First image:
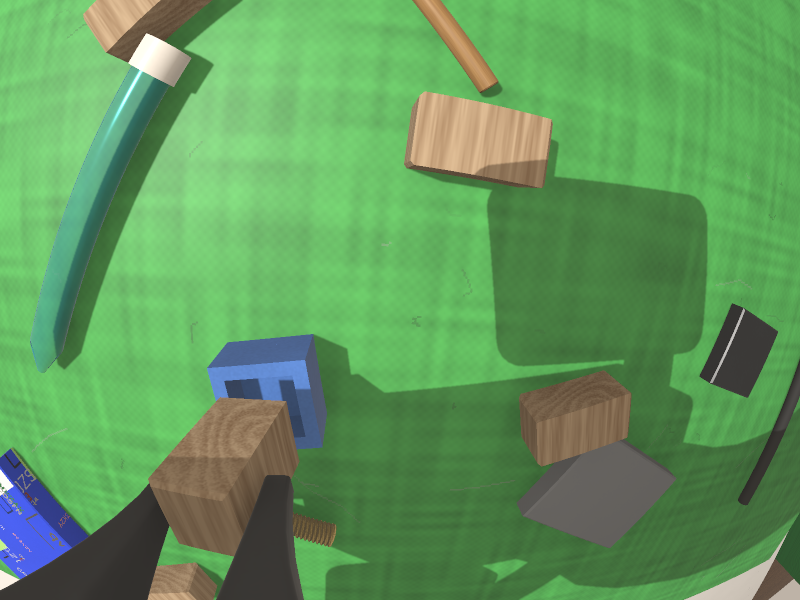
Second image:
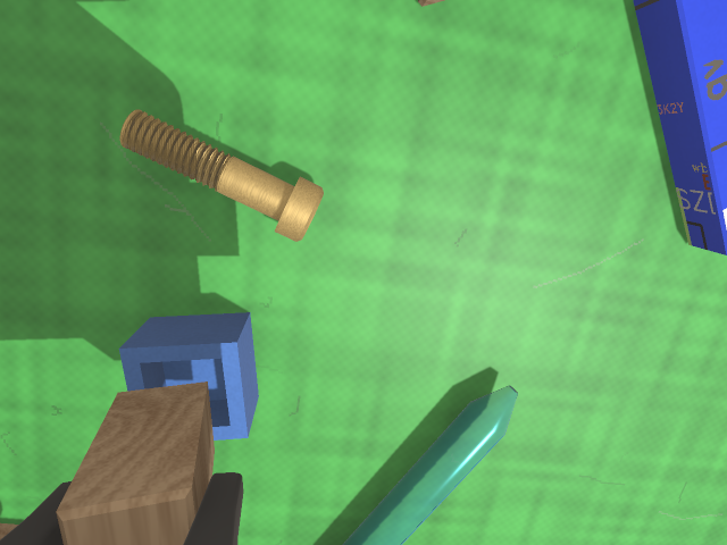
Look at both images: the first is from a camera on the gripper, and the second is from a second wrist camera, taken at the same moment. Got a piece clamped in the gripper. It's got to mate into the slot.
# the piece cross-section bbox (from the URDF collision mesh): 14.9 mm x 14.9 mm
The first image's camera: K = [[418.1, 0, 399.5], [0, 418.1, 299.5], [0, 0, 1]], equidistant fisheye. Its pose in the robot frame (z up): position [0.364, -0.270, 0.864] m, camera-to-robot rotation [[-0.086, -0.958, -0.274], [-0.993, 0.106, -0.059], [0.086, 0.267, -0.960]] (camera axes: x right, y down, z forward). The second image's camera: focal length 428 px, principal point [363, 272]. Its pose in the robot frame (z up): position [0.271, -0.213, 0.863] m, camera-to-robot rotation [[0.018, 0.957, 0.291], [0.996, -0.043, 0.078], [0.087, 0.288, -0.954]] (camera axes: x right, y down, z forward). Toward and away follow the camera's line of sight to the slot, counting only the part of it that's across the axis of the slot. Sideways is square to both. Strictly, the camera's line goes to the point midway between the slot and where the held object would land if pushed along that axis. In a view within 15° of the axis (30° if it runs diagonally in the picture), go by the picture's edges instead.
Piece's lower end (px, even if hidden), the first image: [260, 428]
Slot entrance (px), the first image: [265, 409]
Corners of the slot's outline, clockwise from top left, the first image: [224, 380], [292, 375], [305, 436], [241, 440]
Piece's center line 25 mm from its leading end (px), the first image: [207, 510]
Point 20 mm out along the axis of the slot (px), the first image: [244, 463]
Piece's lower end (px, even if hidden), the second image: [169, 420]
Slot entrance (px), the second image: [186, 395]
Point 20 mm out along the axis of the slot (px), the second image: [147, 466]
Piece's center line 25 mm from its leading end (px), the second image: [139, 530]
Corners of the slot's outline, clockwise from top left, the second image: [139, 363], [221, 358], [230, 425], [152, 431]
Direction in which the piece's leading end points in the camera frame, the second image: [-0.26, -0.26, 0.93]
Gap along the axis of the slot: 7.9 mm
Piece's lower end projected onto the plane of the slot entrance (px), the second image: [182, 396]
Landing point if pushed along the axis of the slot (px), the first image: [268, 409]

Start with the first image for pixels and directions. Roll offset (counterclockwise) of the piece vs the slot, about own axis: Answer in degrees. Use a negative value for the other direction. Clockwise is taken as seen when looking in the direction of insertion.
-2

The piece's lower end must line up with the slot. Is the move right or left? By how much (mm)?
Left, 0.6 mm

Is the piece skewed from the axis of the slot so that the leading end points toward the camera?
Yes

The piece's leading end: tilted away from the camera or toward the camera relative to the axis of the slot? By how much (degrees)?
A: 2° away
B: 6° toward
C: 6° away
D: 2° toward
B

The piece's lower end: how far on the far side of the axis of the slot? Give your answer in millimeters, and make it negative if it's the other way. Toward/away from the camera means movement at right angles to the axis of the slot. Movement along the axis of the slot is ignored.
-0.5

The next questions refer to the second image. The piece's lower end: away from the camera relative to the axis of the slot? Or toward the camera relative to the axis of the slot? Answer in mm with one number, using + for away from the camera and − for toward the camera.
0.5
